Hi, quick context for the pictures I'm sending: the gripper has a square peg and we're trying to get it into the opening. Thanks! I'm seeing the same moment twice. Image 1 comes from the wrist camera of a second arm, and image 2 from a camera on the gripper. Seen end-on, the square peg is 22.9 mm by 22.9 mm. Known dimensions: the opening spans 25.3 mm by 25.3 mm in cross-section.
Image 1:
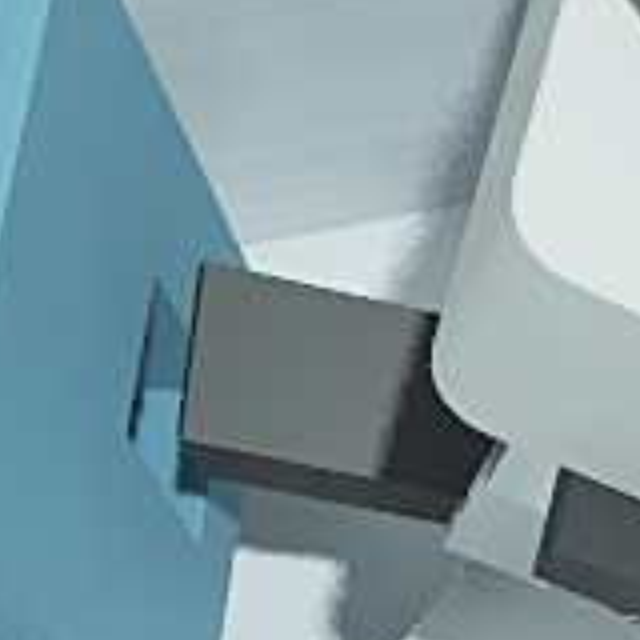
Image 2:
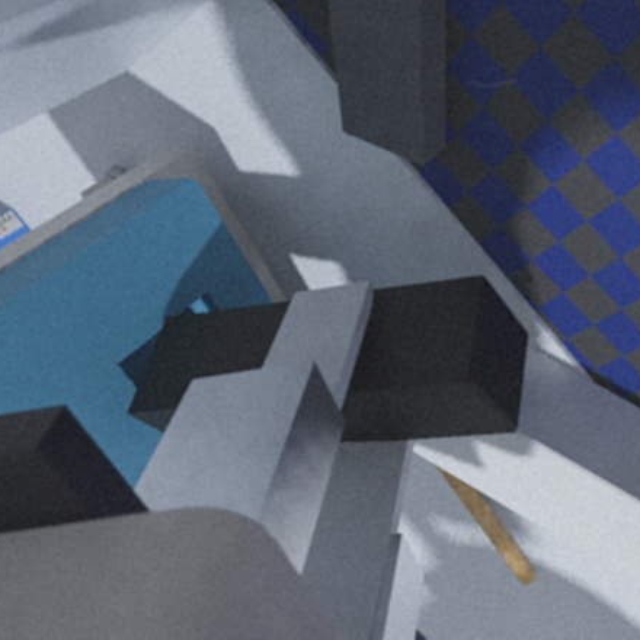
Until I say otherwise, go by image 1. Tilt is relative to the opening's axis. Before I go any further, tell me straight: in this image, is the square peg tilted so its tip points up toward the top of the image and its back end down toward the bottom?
Yes
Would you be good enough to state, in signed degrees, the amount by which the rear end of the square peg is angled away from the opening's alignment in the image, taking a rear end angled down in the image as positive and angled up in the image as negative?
+10.9°
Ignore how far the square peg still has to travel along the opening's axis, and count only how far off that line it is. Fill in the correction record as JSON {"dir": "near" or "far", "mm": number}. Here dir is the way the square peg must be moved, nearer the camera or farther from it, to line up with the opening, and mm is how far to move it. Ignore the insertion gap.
{"dir": "far", "mm": 5}
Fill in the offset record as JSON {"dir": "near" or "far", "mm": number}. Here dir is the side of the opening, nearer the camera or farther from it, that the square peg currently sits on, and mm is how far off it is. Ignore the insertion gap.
{"dir": "near", "mm": 5}
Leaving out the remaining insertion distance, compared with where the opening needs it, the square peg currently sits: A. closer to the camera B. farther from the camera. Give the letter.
A
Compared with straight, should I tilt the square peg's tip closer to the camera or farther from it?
Farther from the camera.
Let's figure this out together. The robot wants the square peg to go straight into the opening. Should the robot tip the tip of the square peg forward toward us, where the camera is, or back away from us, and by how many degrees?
Back away from us, 13.0 degrees.
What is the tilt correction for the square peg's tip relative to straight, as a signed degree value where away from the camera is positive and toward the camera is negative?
+13.0°
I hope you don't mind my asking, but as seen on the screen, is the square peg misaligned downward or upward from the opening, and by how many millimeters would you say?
Upward, 5 mm
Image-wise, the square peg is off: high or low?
High
